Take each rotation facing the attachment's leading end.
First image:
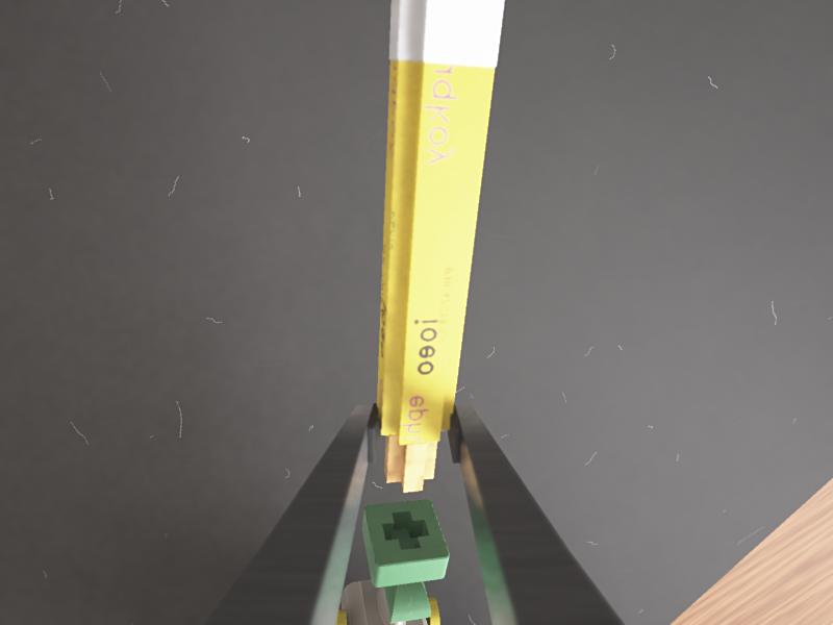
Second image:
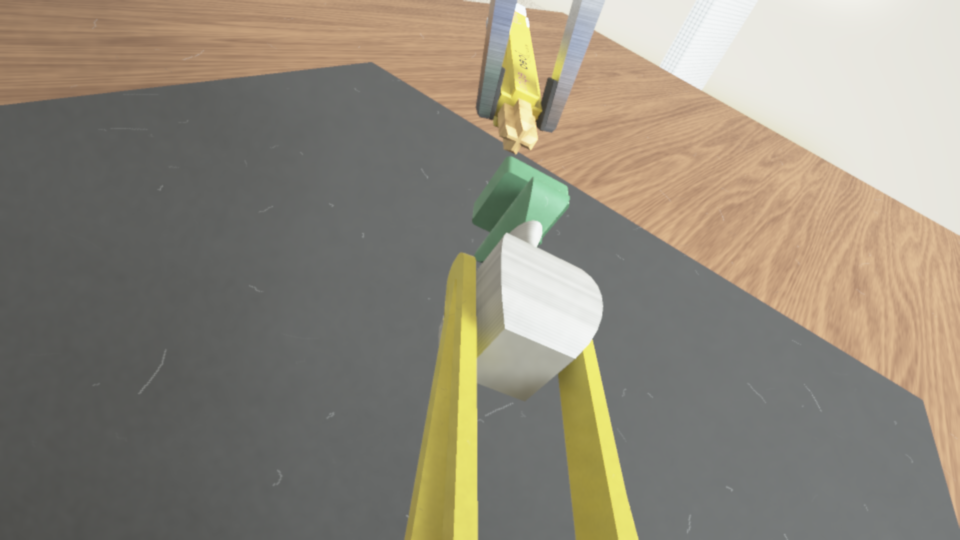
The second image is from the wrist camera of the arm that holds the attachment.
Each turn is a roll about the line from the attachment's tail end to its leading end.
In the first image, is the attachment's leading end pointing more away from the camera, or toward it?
Toward

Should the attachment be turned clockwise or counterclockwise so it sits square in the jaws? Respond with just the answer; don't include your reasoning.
Clockwise
